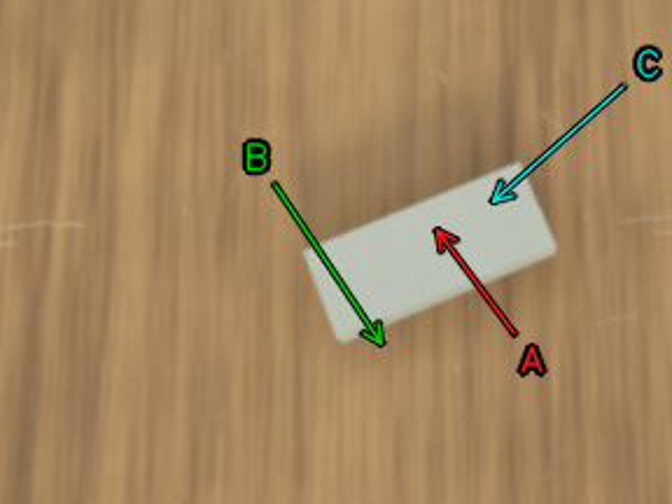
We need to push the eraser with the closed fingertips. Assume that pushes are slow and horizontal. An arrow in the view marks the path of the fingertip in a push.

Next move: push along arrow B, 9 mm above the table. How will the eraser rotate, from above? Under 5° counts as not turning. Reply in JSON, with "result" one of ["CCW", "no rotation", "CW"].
{"result": "CCW"}
